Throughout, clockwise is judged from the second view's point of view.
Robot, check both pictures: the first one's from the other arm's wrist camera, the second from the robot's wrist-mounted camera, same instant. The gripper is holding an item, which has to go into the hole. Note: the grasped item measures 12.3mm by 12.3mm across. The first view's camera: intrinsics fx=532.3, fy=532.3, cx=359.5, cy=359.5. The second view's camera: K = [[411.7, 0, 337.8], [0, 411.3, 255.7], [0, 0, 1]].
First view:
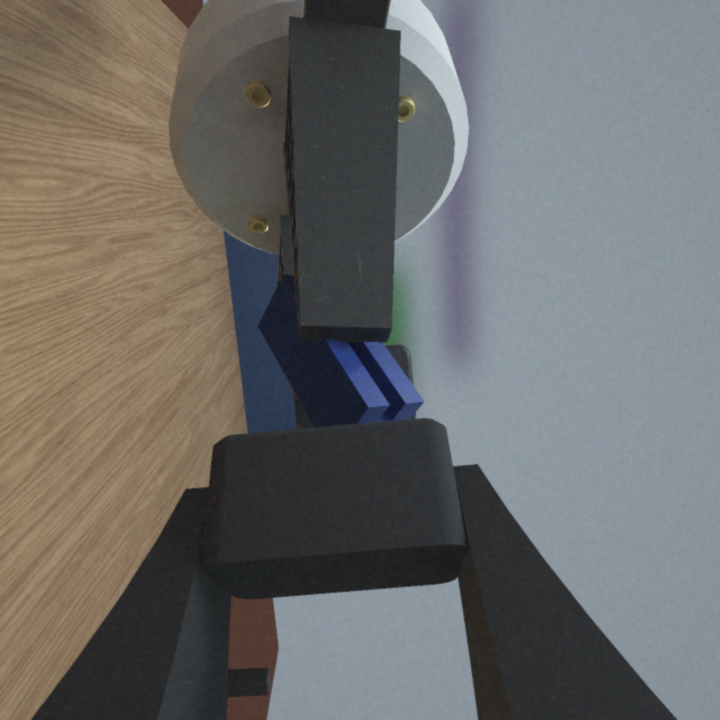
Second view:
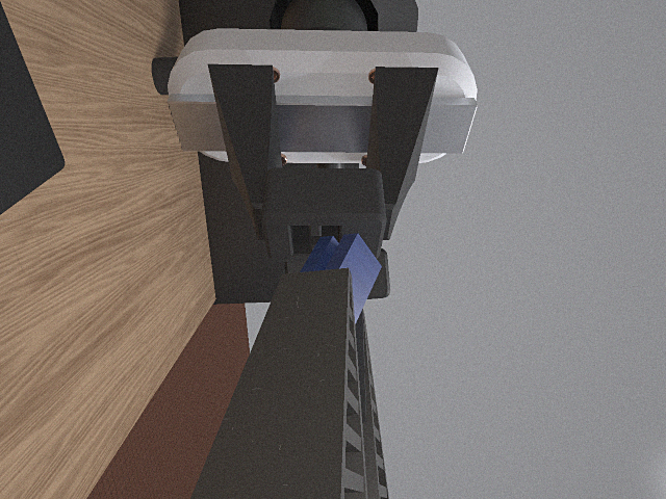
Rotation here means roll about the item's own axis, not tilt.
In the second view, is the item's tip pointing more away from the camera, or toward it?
away
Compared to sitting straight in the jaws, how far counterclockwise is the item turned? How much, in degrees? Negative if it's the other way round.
25
